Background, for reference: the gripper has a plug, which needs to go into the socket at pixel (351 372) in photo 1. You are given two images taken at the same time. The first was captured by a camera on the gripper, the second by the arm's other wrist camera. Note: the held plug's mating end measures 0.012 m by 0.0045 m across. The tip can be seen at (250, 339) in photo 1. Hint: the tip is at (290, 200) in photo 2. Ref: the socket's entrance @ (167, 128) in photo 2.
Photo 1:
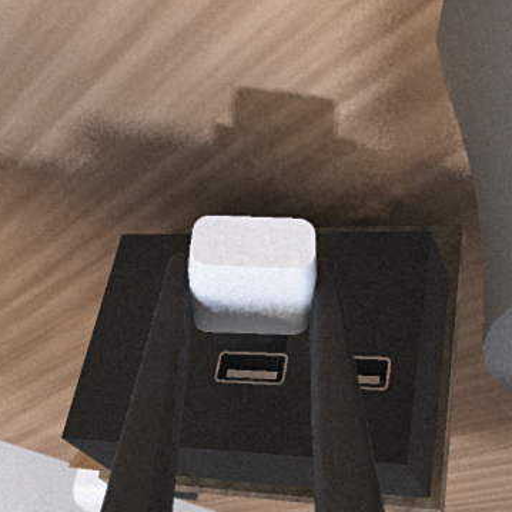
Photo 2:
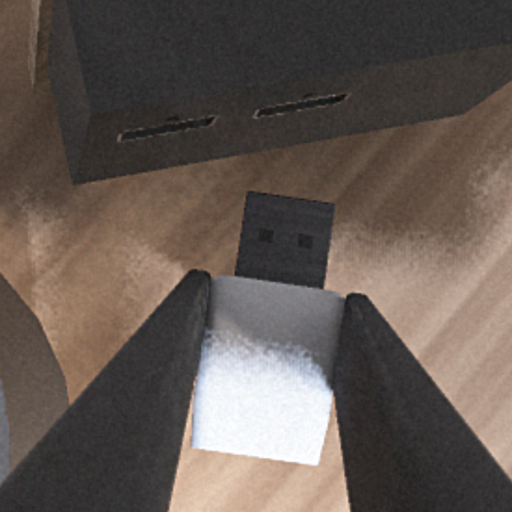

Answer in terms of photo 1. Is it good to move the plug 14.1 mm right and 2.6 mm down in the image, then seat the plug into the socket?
Not yet. Tilt the plug's back end 21 degrees left and 3 degrees up in the image, pivoting on its tip. Twist it 9 degrees clockwise, as seen from its back end. Then make that move, and slide it straight in.
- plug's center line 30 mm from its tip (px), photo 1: (253, 257)
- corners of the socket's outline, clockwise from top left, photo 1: (319, 357), (388, 359), (385, 388), (315, 384)
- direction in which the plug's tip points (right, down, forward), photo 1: [-0.05, 0.53, 0.84]
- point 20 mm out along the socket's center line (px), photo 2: (199, 274)
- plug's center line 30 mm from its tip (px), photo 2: (259, 420)
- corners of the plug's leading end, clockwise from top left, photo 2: (247, 190), (336, 203), (332, 210), (245, 197)
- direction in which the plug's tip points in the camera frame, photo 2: [0.14, -0.98, 0.11]
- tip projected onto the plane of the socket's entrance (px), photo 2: (270, 110)
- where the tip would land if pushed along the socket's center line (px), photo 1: (274, 368)
